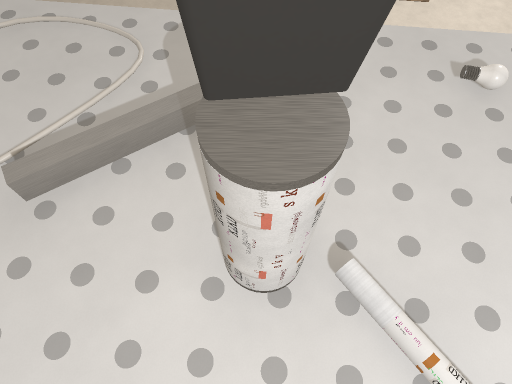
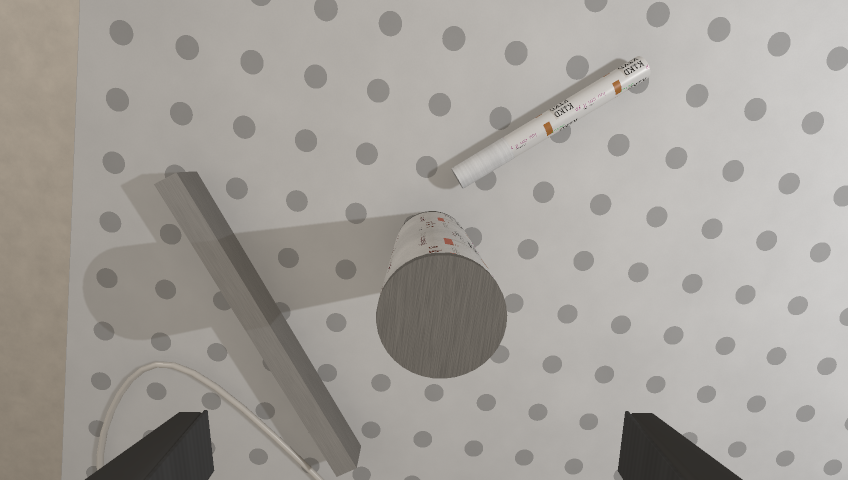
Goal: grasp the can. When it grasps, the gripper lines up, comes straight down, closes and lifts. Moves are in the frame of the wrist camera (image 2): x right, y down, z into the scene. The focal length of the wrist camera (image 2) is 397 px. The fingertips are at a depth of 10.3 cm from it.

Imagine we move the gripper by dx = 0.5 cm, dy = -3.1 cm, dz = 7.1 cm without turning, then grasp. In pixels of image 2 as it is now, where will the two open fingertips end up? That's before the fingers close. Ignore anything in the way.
(310, 286) and (552, 288)

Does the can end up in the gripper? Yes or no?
Yes
